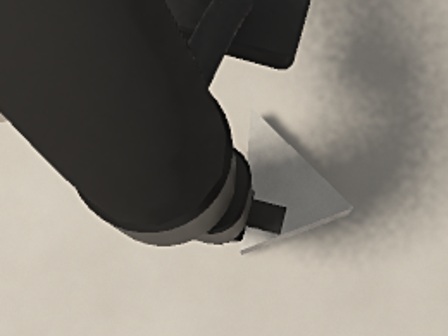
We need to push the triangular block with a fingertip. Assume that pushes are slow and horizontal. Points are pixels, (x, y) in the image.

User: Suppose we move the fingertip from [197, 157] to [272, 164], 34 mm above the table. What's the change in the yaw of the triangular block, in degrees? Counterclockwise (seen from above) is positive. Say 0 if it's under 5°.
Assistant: -21
